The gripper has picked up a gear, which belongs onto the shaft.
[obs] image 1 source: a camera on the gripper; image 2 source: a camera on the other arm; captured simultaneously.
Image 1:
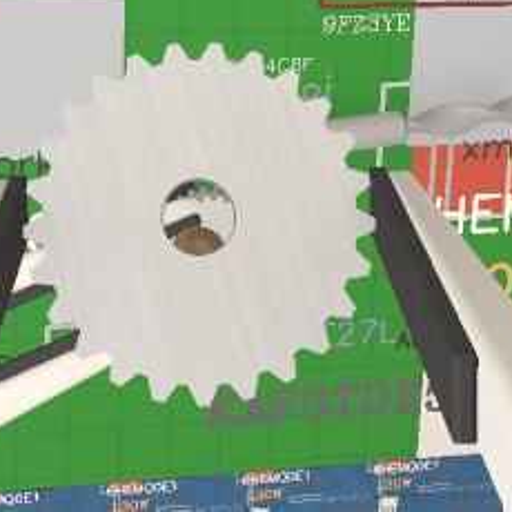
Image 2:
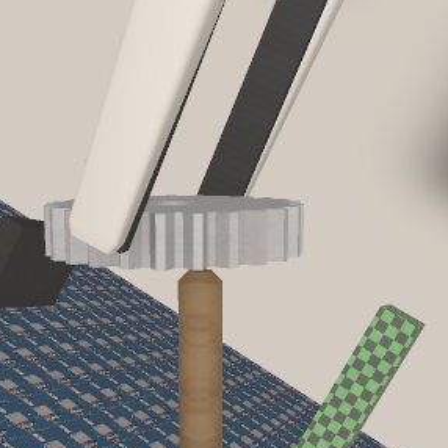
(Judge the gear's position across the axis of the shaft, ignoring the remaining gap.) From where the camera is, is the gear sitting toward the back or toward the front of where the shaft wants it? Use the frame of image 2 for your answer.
back
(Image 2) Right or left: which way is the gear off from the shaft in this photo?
It's off to the left.
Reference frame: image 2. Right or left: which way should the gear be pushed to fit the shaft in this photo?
It should be pushed to the right.
